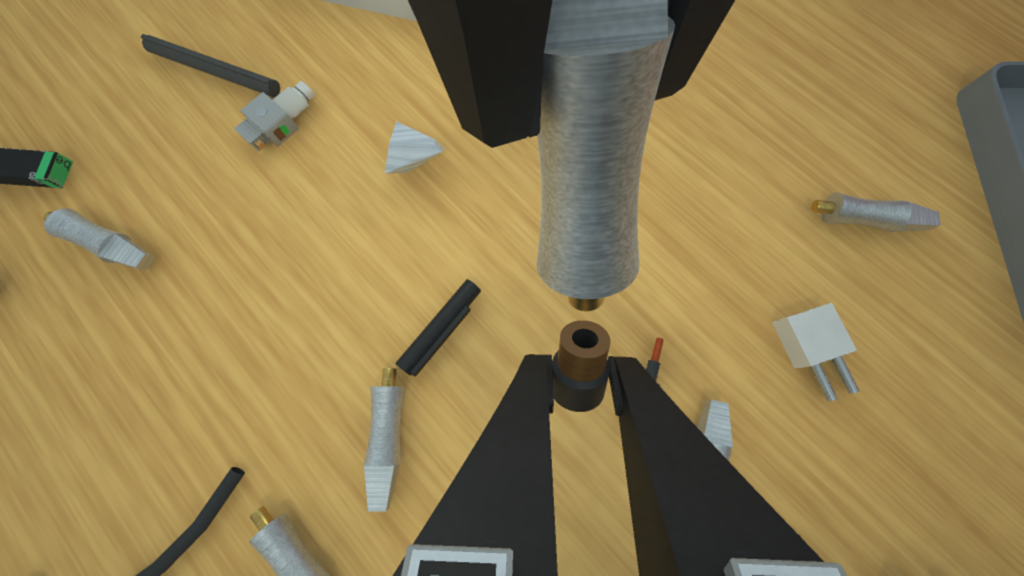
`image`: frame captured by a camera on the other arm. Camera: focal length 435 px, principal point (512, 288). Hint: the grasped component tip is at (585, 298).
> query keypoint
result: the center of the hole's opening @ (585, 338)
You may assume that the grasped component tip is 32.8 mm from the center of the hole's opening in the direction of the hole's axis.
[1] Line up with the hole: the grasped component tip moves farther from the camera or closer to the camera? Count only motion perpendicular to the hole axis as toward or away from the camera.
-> farther
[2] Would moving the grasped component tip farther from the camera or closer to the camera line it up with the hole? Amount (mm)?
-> farther, 20.0 mm
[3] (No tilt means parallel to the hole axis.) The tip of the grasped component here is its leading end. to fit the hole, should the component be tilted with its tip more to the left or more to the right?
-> left
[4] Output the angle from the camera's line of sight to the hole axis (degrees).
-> 42 deg
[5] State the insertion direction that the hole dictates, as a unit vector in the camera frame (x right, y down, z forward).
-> [0.01, 0.74, 0.67]
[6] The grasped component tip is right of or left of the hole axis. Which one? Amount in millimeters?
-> left, 1.1 mm
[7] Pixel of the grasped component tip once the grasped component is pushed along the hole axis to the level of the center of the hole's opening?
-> (570, 400)
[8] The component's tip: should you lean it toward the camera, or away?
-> toward
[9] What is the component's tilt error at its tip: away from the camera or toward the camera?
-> The tip is off by 5° away from the camera.
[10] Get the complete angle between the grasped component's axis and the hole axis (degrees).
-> 6 deg
